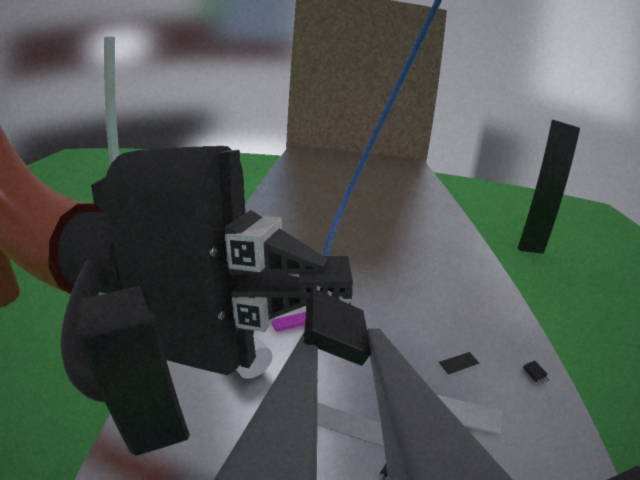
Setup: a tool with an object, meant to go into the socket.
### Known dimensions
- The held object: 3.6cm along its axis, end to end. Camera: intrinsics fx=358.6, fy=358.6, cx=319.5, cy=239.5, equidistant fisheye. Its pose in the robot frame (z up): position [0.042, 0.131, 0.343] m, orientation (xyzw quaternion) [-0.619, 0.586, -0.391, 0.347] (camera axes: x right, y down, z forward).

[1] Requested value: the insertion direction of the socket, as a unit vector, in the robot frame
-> [0.99, 0.00, -0.13]
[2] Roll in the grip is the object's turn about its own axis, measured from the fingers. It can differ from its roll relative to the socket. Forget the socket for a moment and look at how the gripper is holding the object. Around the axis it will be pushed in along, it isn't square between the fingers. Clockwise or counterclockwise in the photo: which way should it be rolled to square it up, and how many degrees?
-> counterclockwise, 27.2 degrees
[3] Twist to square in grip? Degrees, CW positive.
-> -27.2°
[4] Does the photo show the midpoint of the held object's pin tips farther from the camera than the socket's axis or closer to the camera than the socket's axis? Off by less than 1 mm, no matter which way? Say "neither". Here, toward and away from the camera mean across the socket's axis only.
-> closer
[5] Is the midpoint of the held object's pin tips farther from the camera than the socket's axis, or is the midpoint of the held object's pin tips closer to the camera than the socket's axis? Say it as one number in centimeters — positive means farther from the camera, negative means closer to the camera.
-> -0.7
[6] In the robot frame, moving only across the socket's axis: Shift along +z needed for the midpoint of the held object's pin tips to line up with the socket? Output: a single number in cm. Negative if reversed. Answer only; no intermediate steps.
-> -0.7
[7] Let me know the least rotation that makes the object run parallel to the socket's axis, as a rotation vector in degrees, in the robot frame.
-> [0, 0, 0]
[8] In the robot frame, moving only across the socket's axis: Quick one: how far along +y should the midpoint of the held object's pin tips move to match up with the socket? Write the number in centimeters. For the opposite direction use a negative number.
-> 0.3
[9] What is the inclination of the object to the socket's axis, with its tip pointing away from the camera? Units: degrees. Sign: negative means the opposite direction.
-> 0.0
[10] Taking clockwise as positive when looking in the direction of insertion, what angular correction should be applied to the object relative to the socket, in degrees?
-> -27.2°
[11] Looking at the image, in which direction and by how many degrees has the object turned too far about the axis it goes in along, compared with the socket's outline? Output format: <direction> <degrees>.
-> clockwise 27.2
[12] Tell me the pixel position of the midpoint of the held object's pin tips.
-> (334, 295)
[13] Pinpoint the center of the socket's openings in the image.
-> (325, 290)
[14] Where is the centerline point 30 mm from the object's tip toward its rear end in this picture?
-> (337, 338)
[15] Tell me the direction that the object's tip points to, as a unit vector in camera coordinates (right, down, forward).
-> [0.00, -0.34, 0.94]
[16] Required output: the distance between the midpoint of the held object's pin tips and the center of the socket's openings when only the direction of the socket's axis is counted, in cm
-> 1.7 cm
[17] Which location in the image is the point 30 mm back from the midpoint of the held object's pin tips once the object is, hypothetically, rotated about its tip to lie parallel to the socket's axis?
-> (337, 338)
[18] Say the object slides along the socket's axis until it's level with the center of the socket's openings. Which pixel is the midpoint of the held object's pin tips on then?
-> (333, 277)
